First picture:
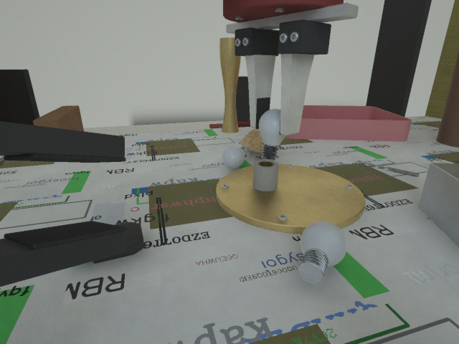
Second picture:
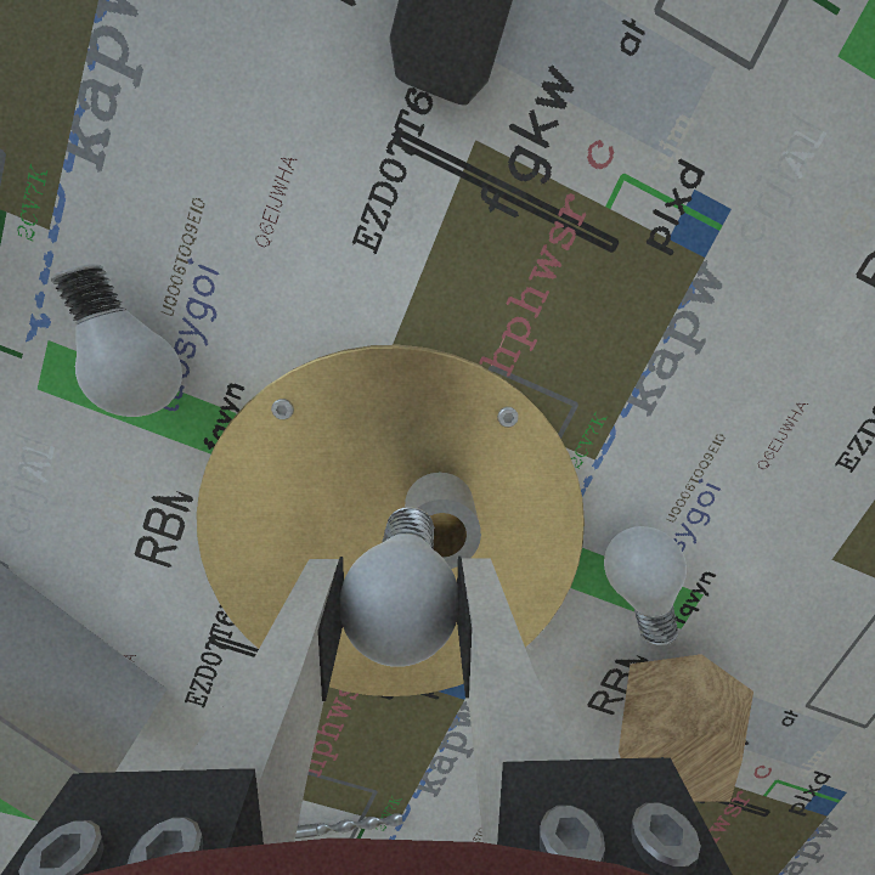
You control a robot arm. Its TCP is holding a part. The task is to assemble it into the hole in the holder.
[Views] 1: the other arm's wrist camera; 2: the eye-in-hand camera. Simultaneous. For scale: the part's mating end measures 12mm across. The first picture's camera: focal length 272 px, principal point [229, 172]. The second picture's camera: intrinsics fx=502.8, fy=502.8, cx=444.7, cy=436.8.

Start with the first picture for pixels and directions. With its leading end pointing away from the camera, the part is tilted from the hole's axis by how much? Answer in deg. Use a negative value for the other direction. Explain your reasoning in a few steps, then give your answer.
If it were straight, the part would be seen about 72° from end-on
It's seen about 75° from end-on
Its back end leans 75 - 72 = 3° away from the camera, so its leading end points towards the camera
Answer: -3
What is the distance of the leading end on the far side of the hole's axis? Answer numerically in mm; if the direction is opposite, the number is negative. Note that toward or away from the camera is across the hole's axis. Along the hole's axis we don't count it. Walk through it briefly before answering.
The first picture: leading end at [268, 158], hole at [266, 164]
The second picture: leading end at [410, 526], hole at [442, 535]
Let g be the gap along the axis, d the offset away from the first picture's camera, and s the offset to the right in the first picture
s ≈ 1.4 mm
In the first picture it looks 4.3 mm out along the axis: 0.94 g + 0.33 d = 4.3
In the second picture it looks -7.6 mm across the axis (right is positive): 0.6 d - 0.8 s = -7.6
Solving: g = 8.4 mm, d = -10.8 mm
Answer: -10.8
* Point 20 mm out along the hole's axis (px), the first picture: [267, 140]
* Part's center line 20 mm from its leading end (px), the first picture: [273, 133]
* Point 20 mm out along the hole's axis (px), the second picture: [445, 576]
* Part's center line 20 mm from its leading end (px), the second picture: [403, 579]
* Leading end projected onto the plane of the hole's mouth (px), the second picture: [410, 511]
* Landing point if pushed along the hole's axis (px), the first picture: [267, 168]
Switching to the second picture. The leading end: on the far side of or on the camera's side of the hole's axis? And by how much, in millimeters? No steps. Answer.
7.2 mm to the camera's side
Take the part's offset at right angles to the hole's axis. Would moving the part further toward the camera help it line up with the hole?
No
